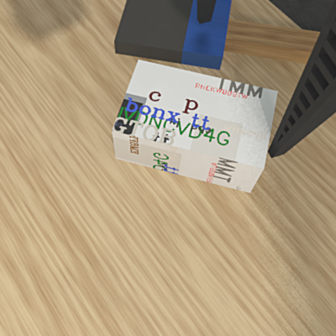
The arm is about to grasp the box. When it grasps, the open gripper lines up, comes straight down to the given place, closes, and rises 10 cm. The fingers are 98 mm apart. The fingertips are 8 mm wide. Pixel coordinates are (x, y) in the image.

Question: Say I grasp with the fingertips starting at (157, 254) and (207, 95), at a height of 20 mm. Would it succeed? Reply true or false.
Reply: false
